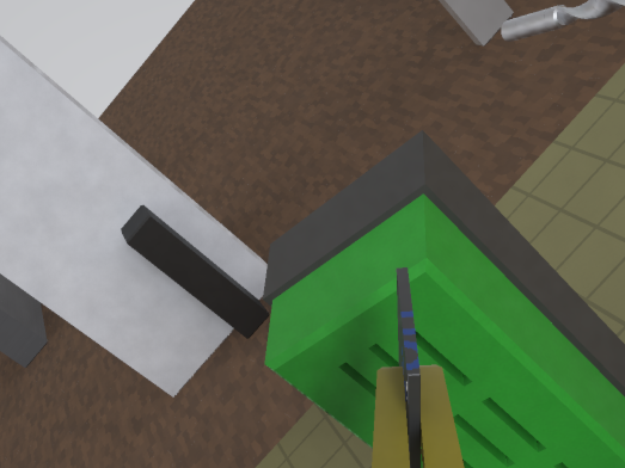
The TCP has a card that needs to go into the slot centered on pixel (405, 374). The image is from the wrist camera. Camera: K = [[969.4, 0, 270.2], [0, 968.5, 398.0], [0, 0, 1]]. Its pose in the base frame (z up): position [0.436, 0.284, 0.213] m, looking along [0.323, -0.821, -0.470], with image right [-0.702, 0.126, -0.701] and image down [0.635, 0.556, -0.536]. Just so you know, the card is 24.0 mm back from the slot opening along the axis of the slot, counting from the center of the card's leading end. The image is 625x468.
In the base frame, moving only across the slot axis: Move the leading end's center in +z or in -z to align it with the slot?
-z
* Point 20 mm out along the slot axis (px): (406,436)
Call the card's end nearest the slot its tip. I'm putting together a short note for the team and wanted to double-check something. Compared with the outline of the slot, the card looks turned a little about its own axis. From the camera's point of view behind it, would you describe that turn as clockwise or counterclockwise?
Clockwise
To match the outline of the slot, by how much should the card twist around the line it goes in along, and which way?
Anticlockwise, 38.3°.
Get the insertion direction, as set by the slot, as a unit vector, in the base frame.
[-0.29, -0.96, 0.00]
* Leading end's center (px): (403,319)
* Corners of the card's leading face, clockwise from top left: (396,267), (407,266), (409,367), (398,367)
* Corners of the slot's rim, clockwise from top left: (368,348), (376,343), (441,399), (432,403)
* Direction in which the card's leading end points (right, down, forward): [0.04, -0.65, 0.76]
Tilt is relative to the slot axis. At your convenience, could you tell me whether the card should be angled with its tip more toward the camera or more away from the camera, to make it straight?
Toward
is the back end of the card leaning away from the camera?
no
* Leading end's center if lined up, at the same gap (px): (406,449)
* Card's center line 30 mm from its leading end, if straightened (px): (404,433)
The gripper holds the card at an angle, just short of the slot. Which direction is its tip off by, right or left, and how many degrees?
Left, 3.0 degrees
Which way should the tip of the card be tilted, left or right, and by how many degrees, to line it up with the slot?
Right, 3.0 degrees
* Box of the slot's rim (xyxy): [368, 343, 441, 403]
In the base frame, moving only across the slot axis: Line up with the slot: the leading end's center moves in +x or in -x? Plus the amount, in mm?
+x, 23 mm
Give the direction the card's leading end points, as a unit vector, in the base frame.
[-0.19, -0.98, -0.04]
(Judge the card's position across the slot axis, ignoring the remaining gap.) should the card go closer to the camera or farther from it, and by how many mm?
farther from the camera, 39 mm
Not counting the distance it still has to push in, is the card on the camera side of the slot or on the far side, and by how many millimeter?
On the camera side, 39 mm.
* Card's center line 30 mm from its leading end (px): (413,421)
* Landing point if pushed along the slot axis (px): (401,244)
